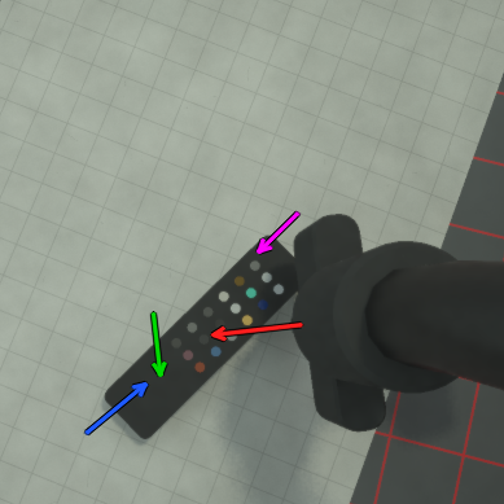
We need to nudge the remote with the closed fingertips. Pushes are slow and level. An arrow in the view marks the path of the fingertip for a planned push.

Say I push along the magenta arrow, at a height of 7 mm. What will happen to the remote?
It slides along with almost no turn.
